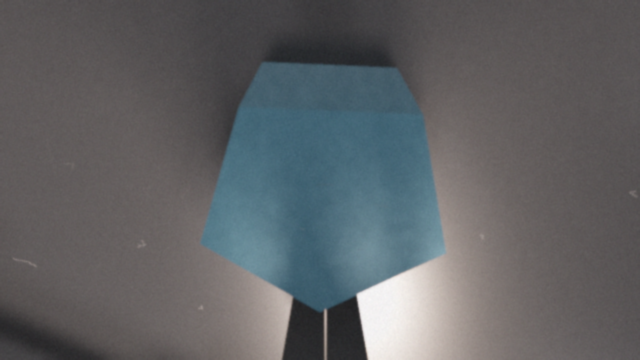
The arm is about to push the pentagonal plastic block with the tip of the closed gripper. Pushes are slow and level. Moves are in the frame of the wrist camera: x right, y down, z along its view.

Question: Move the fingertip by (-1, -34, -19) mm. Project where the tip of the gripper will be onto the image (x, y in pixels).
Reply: (322, 215)

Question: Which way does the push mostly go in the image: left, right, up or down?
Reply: up

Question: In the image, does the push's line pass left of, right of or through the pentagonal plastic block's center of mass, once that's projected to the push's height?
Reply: Through it

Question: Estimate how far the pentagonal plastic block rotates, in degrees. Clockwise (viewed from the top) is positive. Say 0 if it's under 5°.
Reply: 0
